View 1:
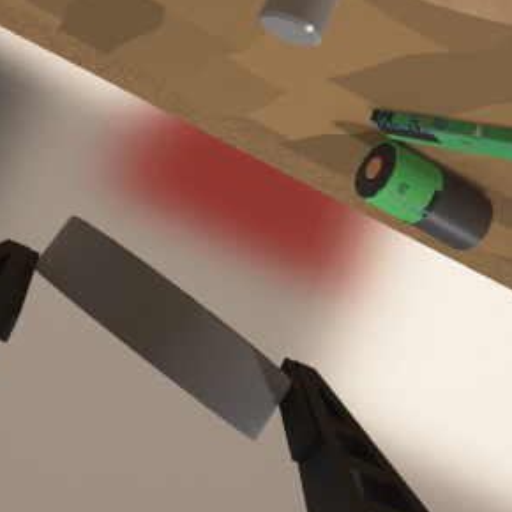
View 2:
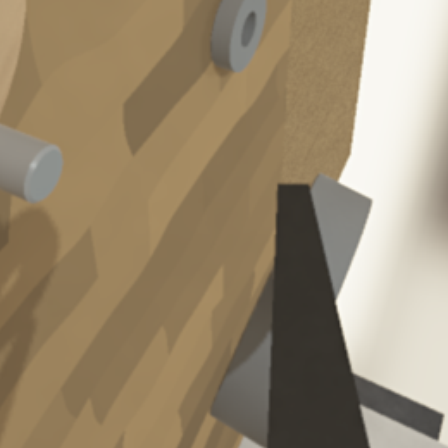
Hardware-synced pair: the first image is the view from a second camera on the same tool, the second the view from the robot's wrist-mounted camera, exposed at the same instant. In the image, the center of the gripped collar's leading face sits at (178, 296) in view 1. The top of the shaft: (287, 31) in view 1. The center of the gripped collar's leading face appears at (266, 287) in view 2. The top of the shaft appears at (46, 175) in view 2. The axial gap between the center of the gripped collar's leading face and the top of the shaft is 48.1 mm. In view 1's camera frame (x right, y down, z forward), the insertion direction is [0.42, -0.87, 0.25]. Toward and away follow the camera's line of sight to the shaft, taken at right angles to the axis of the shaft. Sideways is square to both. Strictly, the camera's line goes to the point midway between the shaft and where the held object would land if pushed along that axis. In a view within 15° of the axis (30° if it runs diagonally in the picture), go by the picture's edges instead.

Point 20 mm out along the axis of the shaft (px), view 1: (242, 134)
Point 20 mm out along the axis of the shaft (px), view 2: (133, 211)
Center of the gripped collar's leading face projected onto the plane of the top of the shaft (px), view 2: (34, 188)
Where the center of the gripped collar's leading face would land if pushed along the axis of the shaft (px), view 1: (296, 27)
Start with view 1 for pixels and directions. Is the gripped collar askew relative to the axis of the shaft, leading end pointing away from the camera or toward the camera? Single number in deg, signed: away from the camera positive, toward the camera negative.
2.6
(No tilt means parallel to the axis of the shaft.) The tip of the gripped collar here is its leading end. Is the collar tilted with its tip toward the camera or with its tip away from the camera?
It's tilted 2.6° with its tip away from the camera.
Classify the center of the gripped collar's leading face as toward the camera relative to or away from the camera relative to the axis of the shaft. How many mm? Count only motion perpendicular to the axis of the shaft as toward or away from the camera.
Toward, 3.7 mm
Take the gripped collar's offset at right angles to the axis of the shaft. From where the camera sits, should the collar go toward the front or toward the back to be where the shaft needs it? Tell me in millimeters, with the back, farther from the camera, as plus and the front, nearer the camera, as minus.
+3.7 mm
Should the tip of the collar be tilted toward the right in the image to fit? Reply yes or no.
no
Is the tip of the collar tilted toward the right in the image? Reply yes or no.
yes
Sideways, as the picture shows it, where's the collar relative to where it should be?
Too far right
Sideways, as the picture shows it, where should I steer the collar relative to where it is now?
Further left
